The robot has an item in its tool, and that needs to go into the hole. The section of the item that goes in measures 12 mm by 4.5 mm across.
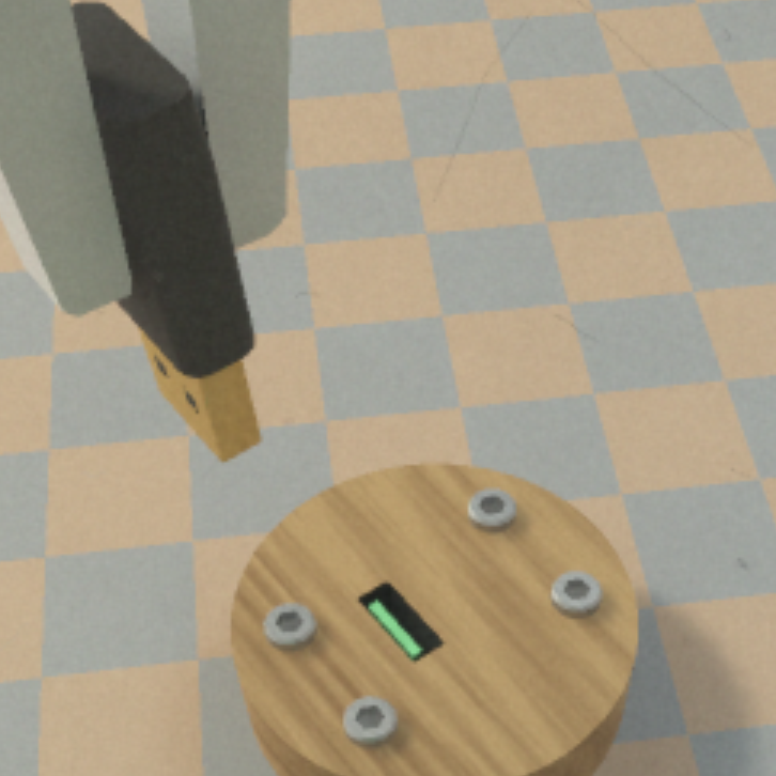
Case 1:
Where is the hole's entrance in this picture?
(400, 620)
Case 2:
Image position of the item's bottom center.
(210, 416)
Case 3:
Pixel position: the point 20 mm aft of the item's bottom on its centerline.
(158, 240)
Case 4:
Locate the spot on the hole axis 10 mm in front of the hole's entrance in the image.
(397, 570)
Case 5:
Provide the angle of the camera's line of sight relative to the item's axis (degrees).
46
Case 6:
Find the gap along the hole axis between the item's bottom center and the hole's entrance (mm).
39.3
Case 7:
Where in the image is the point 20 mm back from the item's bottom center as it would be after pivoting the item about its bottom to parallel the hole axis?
(168, 234)
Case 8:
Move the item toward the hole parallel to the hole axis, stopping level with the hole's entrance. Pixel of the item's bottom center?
(265, 653)
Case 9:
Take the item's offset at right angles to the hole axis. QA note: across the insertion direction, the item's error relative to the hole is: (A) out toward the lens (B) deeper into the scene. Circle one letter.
A
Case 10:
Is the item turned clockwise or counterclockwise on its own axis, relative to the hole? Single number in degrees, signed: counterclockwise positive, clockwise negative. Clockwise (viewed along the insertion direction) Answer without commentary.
0
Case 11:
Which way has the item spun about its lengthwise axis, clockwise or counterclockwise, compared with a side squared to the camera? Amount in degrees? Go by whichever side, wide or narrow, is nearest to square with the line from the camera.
19 degrees counterclockwise
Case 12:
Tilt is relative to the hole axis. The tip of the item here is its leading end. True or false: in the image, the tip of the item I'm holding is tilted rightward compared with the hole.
True
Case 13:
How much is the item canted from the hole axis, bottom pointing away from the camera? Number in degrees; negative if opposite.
1
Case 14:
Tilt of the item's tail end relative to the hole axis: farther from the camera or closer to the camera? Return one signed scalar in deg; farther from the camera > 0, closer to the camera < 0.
-1
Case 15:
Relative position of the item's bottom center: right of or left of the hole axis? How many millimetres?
17.1 mm left
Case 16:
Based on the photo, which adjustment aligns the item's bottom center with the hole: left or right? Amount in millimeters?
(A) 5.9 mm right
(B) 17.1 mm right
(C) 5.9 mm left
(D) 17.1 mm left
B
